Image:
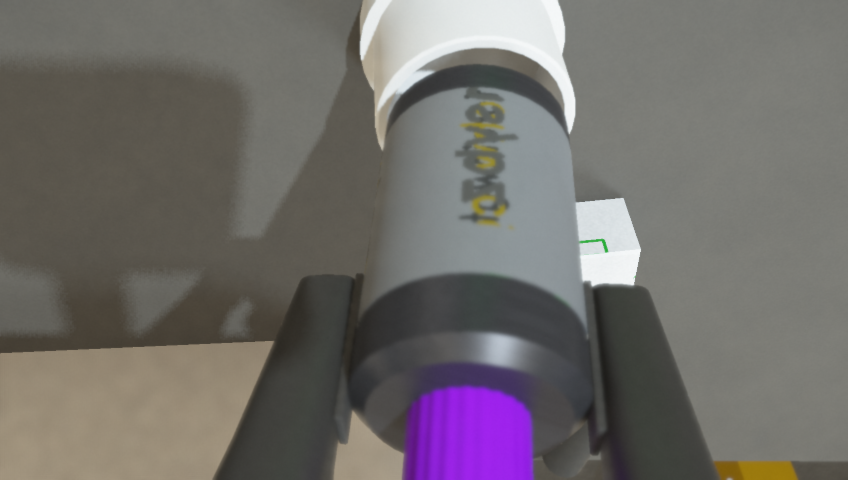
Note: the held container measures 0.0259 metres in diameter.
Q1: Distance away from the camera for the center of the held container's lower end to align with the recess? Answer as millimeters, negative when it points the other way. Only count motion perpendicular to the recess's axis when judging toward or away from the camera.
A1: 3
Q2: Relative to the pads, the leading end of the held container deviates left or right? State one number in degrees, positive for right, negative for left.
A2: 0
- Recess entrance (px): (475, 123)
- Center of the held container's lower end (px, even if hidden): (476, 130)
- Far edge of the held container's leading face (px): (486, 185)
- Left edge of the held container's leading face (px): (402, 138)
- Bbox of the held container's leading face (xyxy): [401, 68, 553, 185]
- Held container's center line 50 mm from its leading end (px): (467, 449)
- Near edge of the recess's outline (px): (462, 49)
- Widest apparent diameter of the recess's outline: 180 px
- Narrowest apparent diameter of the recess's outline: 139 px
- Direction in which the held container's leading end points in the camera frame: [0.06, -0.74, 0.67]
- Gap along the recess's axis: 5 mm
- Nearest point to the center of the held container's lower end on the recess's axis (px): (479, 144)
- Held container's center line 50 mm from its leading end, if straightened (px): (532, 447)
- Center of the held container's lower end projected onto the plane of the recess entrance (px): (473, 110)
